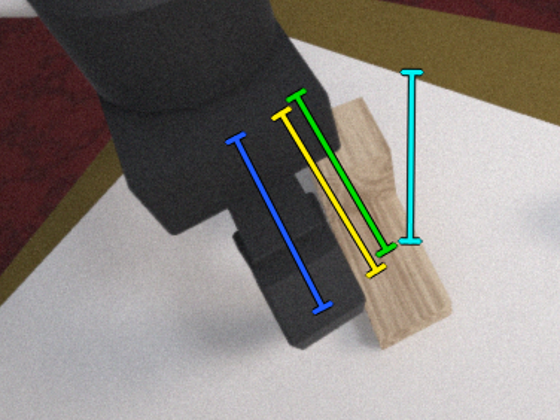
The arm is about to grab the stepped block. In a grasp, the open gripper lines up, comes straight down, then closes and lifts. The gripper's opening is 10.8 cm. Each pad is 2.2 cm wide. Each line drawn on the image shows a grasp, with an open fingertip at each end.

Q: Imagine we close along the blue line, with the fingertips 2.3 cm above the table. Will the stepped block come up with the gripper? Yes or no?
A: No
